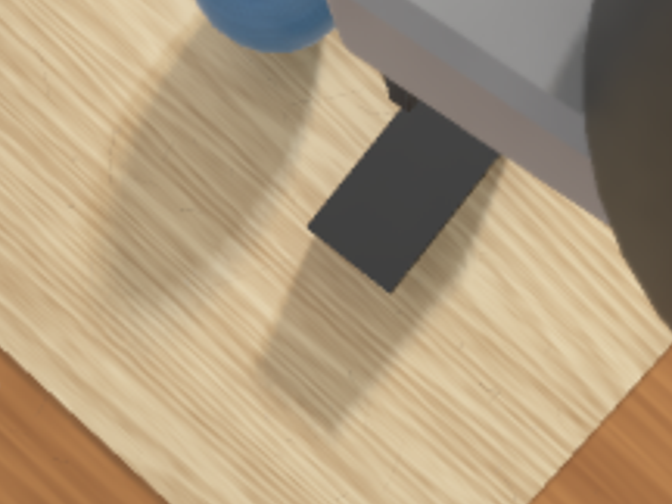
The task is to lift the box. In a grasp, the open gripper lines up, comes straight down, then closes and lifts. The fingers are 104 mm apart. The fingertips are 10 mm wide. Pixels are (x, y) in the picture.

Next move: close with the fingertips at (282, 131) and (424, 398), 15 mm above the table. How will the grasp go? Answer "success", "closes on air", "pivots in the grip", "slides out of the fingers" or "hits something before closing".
slides out of the fingers
